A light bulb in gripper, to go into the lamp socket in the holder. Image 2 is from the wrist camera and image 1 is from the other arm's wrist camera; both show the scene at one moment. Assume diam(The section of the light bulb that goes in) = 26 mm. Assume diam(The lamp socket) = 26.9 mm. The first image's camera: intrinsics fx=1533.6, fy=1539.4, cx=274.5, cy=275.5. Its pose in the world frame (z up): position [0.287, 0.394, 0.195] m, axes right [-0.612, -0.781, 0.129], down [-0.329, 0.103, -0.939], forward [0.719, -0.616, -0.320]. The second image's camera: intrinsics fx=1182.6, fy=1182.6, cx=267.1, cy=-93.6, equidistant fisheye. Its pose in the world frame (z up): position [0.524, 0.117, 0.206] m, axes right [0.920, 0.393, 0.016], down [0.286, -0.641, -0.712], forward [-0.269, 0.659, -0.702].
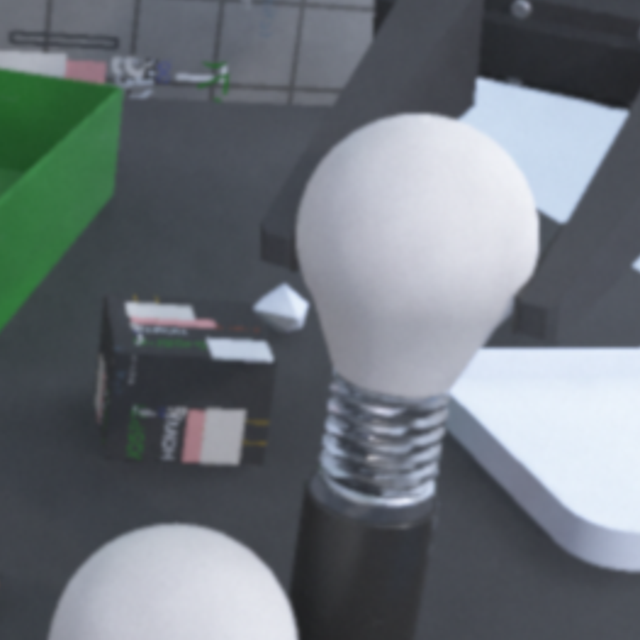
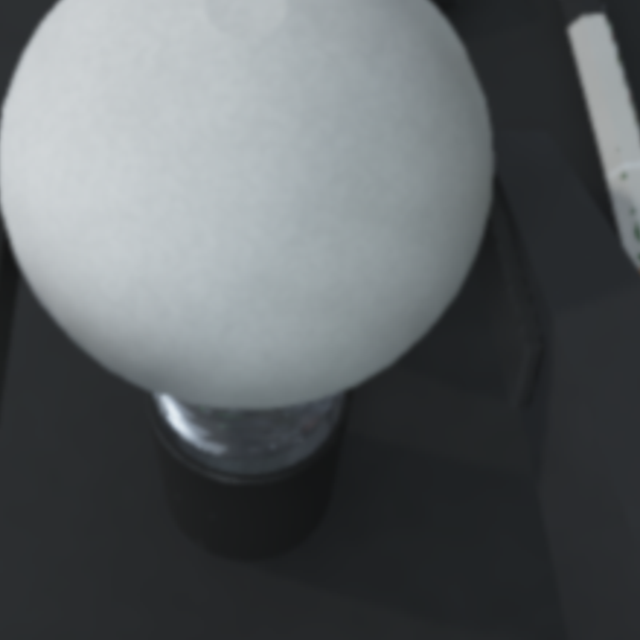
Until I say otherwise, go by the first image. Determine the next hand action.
It's lined up and straight, so push it straight in.
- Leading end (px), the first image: (375, 482)
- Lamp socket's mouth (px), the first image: (371, 493)
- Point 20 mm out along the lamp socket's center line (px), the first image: (385, 408)
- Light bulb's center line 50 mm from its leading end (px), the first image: (412, 264)
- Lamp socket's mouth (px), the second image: (248, 385)
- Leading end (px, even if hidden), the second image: (245, 378)
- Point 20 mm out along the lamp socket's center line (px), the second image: (248, 327)
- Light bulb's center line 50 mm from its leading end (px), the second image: (245, 195)
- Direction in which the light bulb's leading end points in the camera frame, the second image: [-0.02, 0.71, 0.70]
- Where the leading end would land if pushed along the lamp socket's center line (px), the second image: (245, 385)
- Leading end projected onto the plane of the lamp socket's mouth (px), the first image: (373, 493)
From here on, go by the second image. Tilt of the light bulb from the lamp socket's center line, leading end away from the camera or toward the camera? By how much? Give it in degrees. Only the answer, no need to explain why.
0°
